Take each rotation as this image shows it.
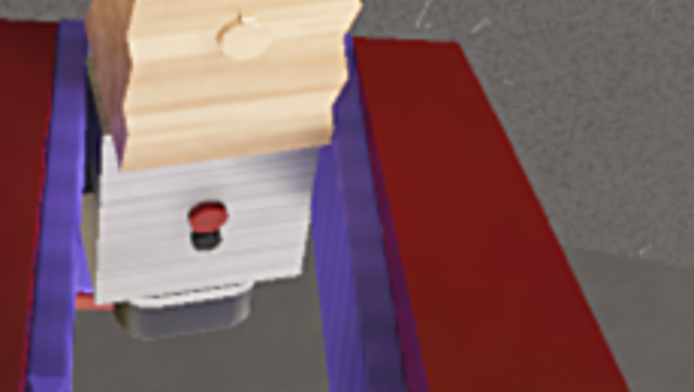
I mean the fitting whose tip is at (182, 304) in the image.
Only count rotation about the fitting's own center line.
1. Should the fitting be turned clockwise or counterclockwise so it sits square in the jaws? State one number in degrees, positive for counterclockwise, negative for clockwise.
-13.0
